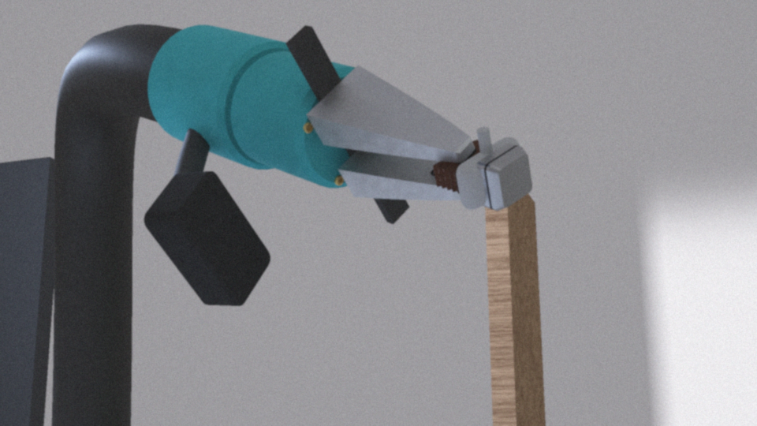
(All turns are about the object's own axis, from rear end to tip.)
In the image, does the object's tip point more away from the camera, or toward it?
toward

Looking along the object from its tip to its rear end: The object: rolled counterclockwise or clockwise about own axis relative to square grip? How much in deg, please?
clockwise, 17°
